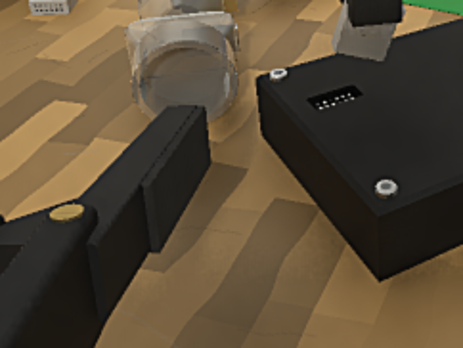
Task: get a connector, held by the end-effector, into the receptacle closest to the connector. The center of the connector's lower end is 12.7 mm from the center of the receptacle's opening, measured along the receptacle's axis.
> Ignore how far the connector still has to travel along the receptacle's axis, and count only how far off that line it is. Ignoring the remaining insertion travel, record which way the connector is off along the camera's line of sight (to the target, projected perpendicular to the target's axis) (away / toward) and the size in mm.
Away, 3.2 mm
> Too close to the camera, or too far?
Too far.
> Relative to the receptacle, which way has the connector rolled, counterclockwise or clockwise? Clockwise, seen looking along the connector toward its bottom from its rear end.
clockwise
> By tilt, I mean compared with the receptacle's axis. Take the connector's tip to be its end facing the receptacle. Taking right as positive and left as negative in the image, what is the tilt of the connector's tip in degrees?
-19°
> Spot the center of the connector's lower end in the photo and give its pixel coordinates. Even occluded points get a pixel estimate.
[356, 52]
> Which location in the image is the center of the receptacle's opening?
[335, 96]
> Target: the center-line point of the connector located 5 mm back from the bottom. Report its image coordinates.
[362, 37]
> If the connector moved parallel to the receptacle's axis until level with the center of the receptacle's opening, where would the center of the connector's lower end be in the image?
[358, 90]
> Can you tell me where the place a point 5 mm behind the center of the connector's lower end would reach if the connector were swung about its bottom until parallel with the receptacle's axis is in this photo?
[356, 36]
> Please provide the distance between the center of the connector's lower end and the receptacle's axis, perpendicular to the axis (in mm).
7.5
